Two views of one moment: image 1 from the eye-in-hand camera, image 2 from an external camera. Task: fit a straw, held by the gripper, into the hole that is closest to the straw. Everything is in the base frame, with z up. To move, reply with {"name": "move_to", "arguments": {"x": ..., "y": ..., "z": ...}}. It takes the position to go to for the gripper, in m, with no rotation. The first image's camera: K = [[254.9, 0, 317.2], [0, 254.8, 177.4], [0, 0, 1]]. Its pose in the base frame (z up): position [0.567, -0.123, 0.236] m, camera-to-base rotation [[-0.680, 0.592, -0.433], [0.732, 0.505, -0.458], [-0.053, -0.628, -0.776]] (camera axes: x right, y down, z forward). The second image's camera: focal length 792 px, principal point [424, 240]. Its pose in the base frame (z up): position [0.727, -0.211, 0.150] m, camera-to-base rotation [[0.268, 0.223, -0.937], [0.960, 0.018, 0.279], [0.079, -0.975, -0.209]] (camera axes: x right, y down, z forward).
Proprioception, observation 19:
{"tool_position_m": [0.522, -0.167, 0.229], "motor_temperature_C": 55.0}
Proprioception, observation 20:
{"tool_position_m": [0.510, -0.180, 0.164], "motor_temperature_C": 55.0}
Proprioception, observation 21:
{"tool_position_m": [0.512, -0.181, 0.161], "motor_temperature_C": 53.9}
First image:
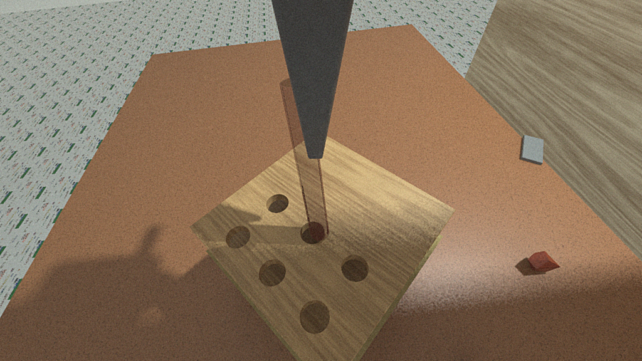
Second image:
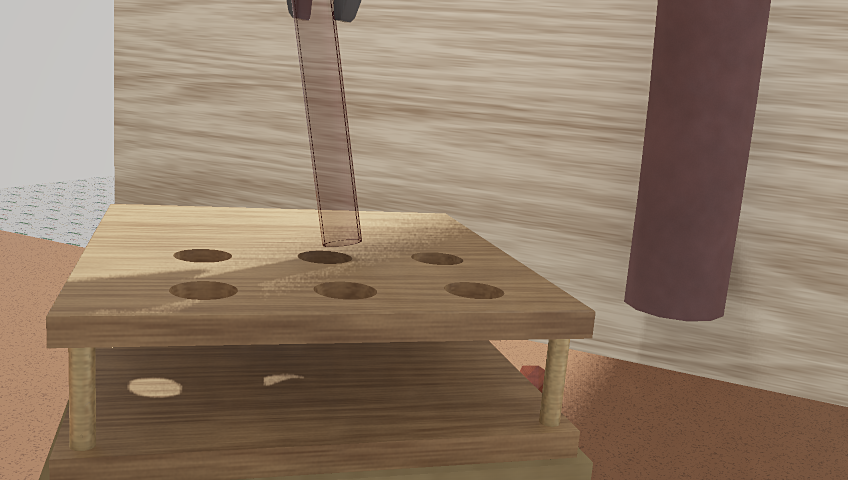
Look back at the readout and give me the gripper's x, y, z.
[0.512, -0.181, 0.161]
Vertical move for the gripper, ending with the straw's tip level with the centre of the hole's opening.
{"name": "move_to", "arguments": {"x": 0.512, "y": -0.181, "z": 0.157}}
